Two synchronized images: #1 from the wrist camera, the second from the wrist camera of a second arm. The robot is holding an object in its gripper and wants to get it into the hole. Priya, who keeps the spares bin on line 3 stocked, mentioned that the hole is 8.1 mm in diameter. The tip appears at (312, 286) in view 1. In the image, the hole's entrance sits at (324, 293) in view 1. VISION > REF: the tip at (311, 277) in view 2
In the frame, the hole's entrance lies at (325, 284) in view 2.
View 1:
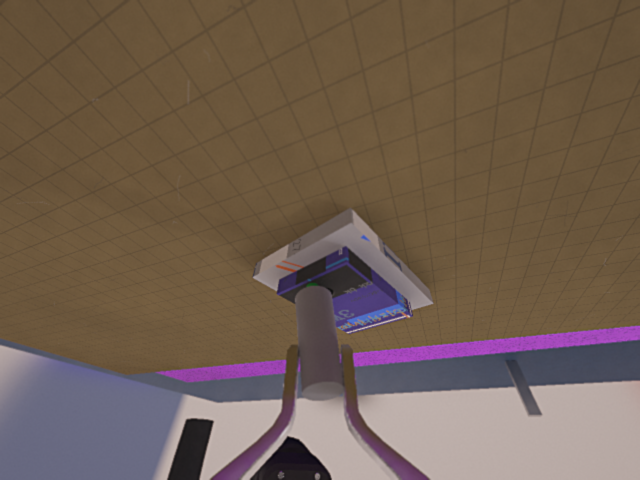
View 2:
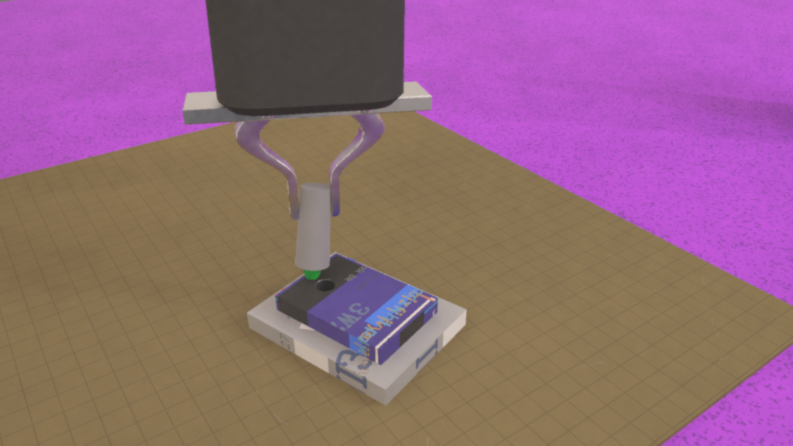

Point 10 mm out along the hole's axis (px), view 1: (323, 314)
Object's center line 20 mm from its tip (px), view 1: (316, 328)
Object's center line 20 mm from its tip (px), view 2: (313, 233)
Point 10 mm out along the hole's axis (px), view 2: (324, 265)
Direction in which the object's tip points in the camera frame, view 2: [-0.08, 0.94, 0.32]
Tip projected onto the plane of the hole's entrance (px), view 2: (311, 278)
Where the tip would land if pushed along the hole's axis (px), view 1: (312, 285)
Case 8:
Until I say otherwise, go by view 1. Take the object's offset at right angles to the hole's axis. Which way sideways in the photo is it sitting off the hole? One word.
left
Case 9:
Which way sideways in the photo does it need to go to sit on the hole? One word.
right
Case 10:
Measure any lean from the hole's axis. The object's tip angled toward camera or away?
away
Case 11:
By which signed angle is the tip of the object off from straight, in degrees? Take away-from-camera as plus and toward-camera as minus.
+12°
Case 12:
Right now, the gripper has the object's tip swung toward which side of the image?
Left
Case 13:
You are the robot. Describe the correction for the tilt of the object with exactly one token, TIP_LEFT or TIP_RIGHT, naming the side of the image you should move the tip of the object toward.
TIP_RIGHT
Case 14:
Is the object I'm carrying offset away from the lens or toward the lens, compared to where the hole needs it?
It's offset toward the lens.
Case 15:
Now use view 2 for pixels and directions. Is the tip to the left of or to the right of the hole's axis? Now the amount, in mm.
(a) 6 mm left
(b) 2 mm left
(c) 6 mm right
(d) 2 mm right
a
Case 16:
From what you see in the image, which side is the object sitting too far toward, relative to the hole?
The left
